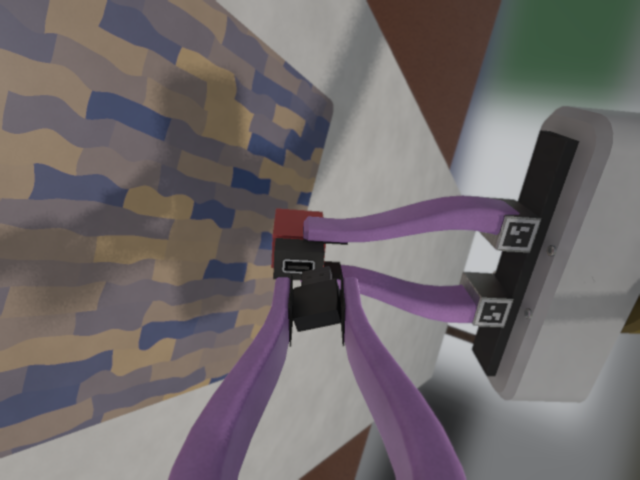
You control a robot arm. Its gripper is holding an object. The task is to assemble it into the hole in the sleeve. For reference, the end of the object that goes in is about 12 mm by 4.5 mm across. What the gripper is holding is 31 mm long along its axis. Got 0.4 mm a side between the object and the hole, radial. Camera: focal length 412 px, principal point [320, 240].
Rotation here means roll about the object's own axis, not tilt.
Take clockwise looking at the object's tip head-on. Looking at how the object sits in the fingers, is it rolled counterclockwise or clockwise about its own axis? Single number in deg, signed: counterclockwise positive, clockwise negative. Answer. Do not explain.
-15
